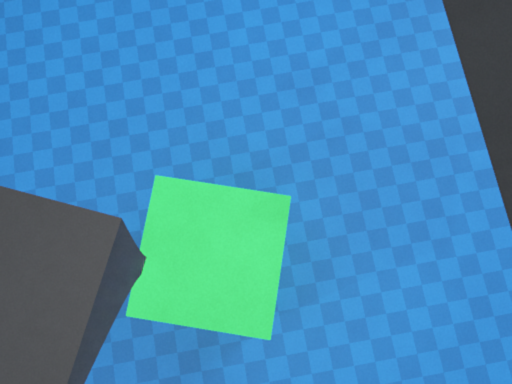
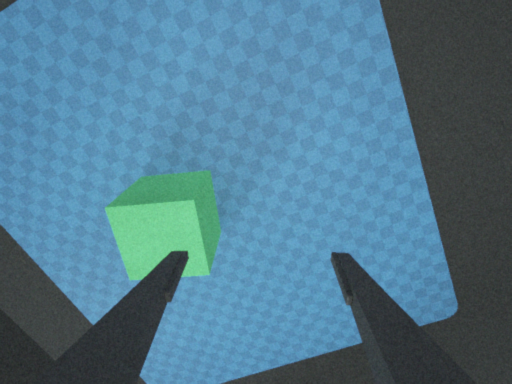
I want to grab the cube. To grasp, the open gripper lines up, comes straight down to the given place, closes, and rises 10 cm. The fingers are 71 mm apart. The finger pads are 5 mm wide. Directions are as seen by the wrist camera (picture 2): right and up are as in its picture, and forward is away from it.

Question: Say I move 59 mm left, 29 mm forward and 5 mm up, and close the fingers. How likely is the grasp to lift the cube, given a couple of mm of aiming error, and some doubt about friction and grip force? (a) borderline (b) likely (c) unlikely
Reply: b

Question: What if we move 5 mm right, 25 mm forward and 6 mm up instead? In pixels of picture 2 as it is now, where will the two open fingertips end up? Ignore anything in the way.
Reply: (206, 235) and (327, 236)

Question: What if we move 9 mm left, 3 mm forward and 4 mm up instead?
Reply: (172, 245) and (310, 247)

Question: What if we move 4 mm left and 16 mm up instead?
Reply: (180, 222) and (322, 223)

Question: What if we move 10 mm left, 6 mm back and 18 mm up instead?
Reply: (164, 219) and (312, 220)

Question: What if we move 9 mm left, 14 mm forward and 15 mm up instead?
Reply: (178, 221) and (307, 222)

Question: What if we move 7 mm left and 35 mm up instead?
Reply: (173, 184) and (315, 185)

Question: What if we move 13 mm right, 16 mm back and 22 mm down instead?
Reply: (209, 311) and (370, 314)

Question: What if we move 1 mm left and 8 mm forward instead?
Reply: (190, 250) and (324, 252)
